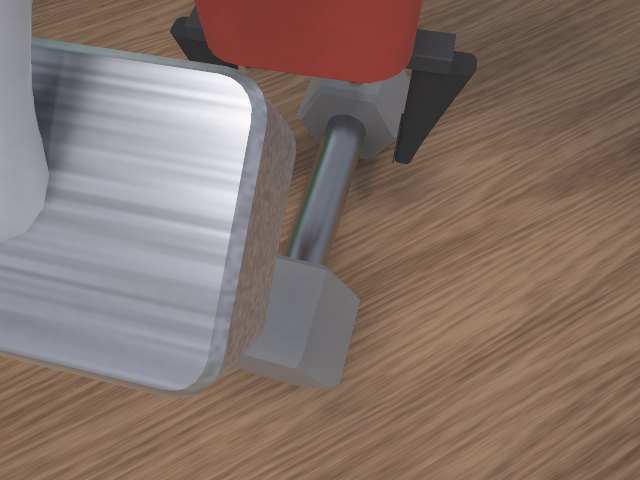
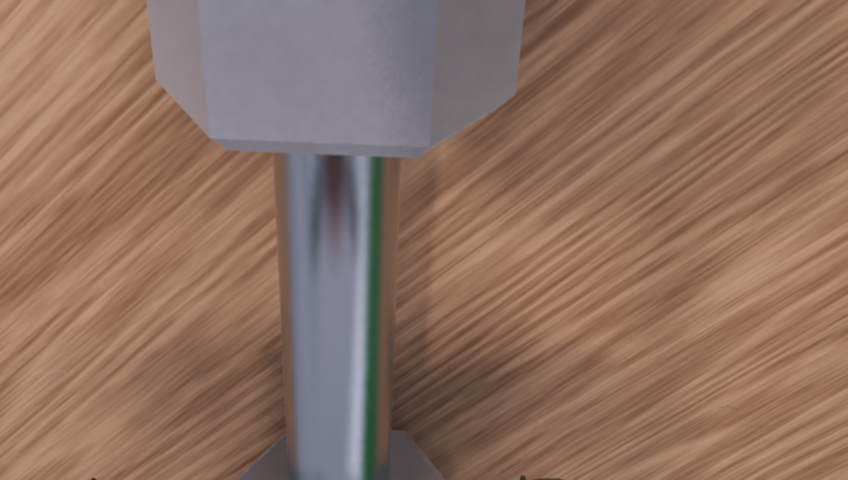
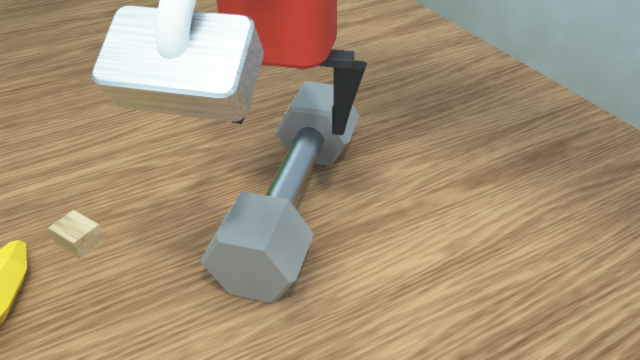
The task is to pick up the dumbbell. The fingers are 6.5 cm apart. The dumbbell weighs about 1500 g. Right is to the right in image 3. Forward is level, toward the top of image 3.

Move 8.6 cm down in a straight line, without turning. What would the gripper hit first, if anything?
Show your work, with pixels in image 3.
Path of the gripper's tip: (287, 126) to (294, 215)
Height above the table: 7.6 cm to -1.0 cm
After 7.7 cm, a finger hits the table at (252, 204).
Answer: The table
